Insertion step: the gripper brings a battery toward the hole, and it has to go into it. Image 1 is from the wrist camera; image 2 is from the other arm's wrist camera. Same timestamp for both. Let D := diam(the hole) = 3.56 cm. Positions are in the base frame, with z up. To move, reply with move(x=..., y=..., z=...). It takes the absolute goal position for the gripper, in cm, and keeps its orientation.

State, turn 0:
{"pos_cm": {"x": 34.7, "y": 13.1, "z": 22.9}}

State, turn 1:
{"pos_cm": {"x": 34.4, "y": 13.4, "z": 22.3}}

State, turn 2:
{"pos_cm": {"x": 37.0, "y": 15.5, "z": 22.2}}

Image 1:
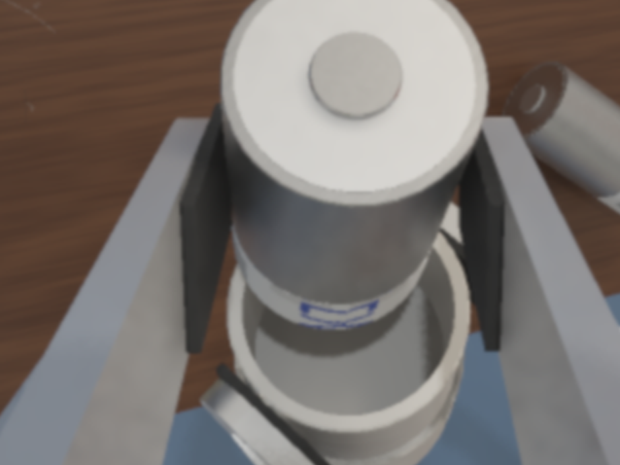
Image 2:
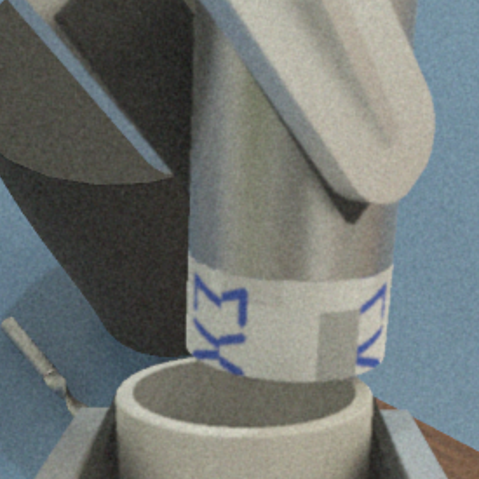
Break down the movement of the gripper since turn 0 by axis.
{"x": 2.3, "y": 2.4, "z": -0.7}
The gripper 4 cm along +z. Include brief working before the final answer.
Now at {"x": 37.0, "y": 15.5, "z": 22.2}
Move by {"x": 0.0, "y": 0.0, "z": 4.0}
x: 37.0 + 0.0 = 37.0
y: 15.5 + 0.0 = 15.5
z: 22.2 + 4.0 = 26.2
Final answer: move(x=37.0, y=15.5, z=26.2)
